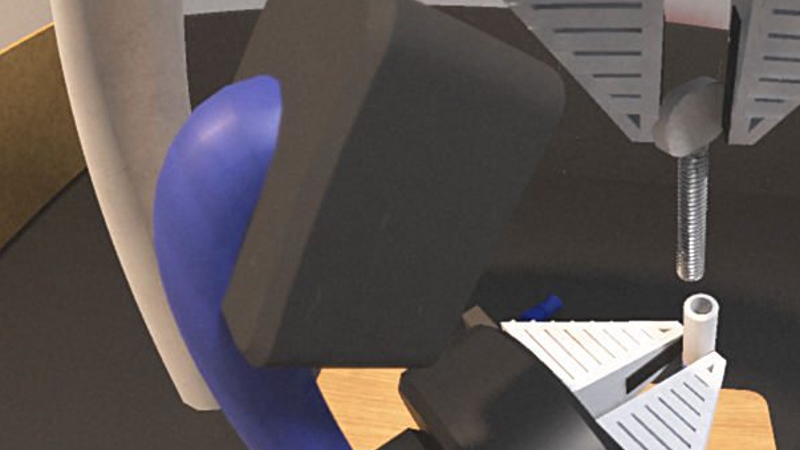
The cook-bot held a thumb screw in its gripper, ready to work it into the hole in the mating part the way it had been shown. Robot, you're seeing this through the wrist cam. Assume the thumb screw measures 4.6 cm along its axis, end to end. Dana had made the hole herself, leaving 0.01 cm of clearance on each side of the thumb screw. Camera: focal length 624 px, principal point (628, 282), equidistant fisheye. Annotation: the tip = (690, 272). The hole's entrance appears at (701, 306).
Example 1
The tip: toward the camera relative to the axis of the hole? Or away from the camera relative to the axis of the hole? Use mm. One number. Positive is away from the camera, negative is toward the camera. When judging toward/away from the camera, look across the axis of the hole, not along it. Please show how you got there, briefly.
Tip at (690, 272), hole at (701, 306)
Gap along the axis ≈ 24.1 mm
Pushed straight in, it lands at (688, 336)
Its miss has a component of 31.2 px toward the camera
Scale that way ≈ 3.06 px/mm
Offset = 31.2 / 3.06 = 10.2 mm
Final answer: -10.2

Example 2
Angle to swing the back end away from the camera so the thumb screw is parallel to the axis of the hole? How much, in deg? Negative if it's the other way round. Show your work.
Tip at (690, 272)
30 mm back along its center line: (693, 159)
If it were straight, that would be at (693, 166)
The difference has a component of 7.7 px away from the camera
At about 3.17 px/mm, that's 7.7 / 3.17 = 2.4 mm
Its back end leans asin(2.4 / 30) = 5° that way, so its tip points toward the camera
Final answer: -5

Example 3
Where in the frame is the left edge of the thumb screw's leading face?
(677, 272)

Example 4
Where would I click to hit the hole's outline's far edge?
(701, 297)

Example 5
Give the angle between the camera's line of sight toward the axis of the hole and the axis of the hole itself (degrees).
39°

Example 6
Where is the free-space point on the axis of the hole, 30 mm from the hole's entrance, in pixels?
(705, 222)
